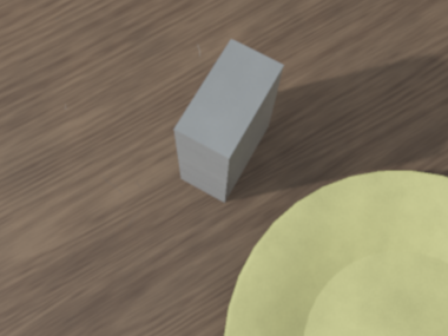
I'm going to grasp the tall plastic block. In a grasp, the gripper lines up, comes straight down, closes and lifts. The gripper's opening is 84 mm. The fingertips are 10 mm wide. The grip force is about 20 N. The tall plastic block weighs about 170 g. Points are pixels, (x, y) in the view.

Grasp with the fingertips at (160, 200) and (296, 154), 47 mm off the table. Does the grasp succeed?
No
